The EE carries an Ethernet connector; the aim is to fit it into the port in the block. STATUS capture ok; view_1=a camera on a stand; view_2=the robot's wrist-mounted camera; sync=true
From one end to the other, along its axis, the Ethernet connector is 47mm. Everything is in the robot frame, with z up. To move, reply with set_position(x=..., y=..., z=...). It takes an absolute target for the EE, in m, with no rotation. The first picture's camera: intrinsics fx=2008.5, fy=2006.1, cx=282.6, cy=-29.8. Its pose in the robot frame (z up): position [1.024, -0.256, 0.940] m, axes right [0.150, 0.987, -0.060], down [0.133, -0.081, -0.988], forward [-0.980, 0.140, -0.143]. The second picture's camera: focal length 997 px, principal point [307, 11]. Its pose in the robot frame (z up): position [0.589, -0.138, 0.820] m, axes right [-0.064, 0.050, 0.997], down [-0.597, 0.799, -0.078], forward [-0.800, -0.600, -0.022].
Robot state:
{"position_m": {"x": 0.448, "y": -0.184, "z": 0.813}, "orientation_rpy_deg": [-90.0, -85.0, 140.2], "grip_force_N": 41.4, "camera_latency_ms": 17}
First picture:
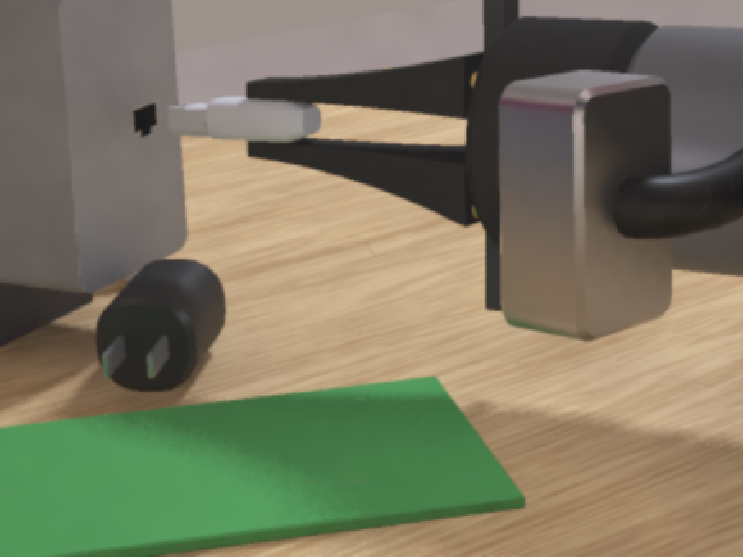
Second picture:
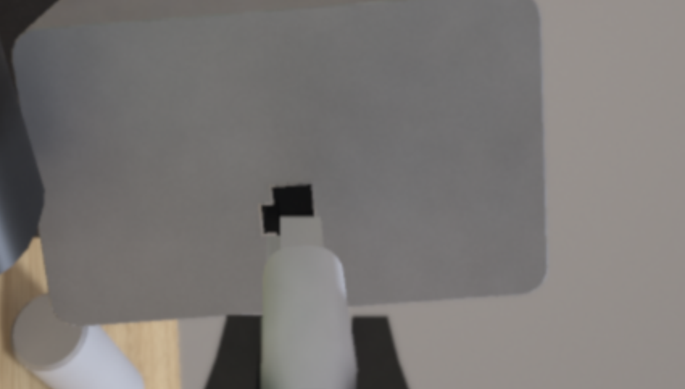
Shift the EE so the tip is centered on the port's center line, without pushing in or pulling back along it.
set_position(x=0.448, y=-0.184, z=0.812)

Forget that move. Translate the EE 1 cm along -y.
set_position(x=0.448, y=-0.194, z=0.813)
